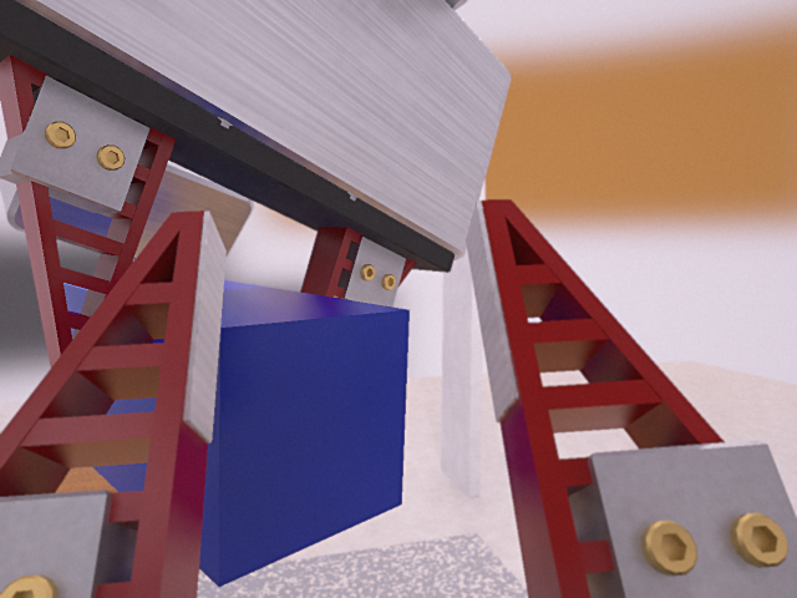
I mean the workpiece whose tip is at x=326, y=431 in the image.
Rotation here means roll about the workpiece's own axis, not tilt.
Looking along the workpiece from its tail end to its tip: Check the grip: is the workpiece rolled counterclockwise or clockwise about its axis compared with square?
Clockwise
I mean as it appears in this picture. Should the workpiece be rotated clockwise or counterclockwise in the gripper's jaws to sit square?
Clockwise
